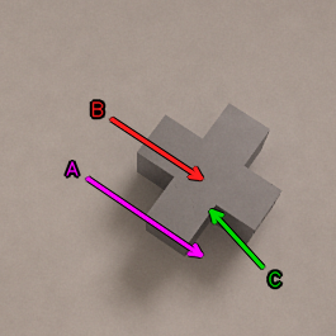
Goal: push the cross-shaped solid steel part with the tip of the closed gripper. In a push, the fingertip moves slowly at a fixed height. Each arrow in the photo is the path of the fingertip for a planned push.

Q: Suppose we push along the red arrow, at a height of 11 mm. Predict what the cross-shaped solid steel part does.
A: It slides along with almost no turn.
